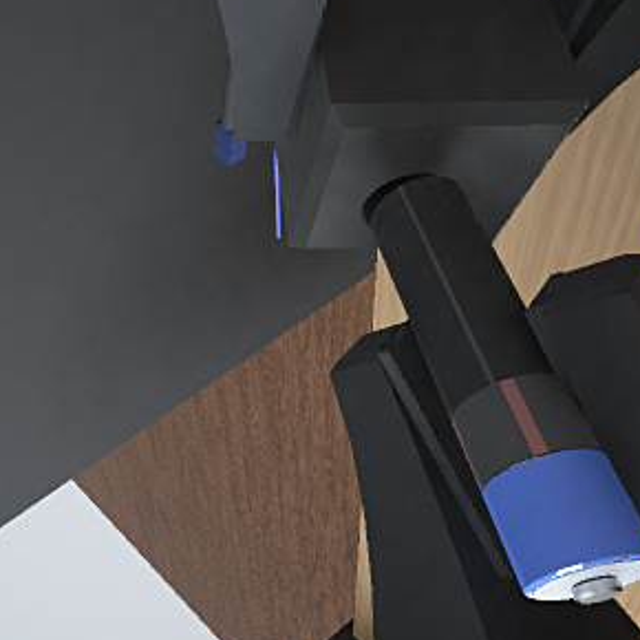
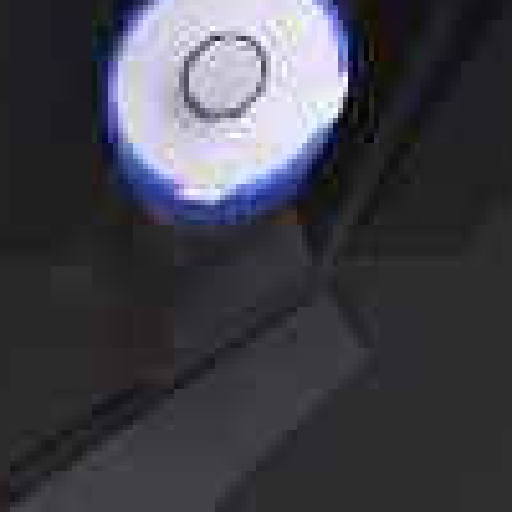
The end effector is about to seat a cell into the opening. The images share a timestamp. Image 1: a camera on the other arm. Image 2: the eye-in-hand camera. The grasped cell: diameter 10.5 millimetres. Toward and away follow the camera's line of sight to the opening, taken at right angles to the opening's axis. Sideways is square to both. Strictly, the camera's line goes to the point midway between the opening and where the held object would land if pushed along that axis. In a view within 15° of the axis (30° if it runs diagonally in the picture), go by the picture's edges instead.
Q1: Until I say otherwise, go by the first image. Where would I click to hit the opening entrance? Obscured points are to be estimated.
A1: (407, 205)
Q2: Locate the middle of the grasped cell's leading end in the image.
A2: (414, 209)
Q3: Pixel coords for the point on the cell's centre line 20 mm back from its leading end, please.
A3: (481, 347)
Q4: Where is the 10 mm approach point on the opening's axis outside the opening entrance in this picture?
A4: (422, 269)
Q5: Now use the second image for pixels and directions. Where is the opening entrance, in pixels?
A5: (256, 112)
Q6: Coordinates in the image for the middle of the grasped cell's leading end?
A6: (208, 191)
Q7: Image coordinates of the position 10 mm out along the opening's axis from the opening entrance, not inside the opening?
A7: (287, 91)
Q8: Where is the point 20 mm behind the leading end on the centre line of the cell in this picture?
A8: (213, 151)
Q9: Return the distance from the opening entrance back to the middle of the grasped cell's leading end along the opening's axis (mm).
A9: 6.2
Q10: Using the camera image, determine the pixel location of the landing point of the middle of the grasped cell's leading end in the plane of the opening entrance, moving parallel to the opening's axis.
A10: (193, 199)
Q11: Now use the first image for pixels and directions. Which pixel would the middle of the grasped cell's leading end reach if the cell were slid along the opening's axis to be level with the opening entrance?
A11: (404, 168)
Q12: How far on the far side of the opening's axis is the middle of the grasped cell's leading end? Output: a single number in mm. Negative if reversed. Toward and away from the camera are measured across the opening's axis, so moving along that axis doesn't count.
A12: -7.0
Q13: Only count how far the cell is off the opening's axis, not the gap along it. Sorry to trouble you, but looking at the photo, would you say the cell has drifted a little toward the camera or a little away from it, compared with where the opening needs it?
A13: toward
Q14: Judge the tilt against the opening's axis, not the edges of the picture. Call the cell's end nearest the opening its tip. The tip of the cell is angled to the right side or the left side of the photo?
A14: It is angled to the left side.
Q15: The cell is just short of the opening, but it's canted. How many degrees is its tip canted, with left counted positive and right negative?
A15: +8°
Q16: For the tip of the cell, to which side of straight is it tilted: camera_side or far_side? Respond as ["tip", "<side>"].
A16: ["tip", "far_side"]
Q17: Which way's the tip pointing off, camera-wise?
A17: Away from the camera.
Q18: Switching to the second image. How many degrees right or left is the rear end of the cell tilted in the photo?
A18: 9° left.
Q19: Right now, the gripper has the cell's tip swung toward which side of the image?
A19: Right
